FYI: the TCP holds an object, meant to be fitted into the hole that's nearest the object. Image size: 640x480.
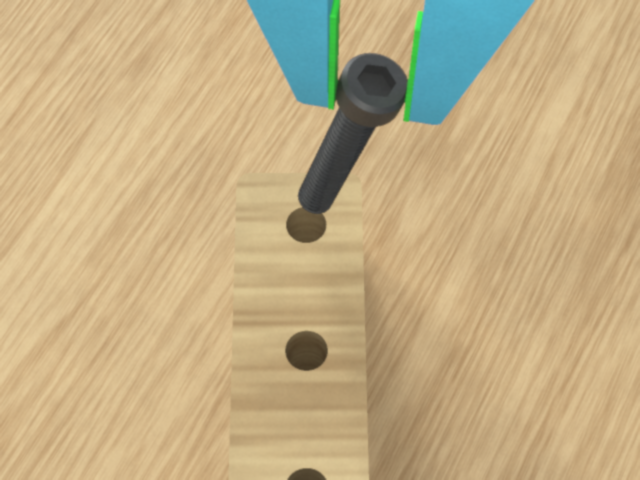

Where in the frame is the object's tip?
(315, 197)
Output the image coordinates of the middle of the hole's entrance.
(306, 224)
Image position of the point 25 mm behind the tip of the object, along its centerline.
(337, 155)
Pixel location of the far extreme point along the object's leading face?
(315, 181)
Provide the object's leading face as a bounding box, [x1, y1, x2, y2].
[297, 181, 332, 214]
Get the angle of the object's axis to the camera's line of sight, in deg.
28.5 degrees
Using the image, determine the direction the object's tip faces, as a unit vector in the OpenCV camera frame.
[-0.23, 0.39, 0.89]
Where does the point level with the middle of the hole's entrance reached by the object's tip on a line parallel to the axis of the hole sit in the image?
(315, 218)
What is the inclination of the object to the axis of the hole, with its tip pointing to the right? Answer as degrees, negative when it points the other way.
-12.8
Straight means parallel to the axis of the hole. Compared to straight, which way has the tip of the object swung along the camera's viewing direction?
Away from the camera
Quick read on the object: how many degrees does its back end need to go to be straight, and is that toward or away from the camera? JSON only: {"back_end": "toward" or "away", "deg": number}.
{"back_end": "away", "deg": 2.3}
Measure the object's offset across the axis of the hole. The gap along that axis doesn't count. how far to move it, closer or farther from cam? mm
closer, 2.0 mm
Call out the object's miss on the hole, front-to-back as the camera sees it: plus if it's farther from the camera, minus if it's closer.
+2.0 mm
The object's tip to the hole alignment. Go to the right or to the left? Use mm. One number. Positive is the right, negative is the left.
-2.4
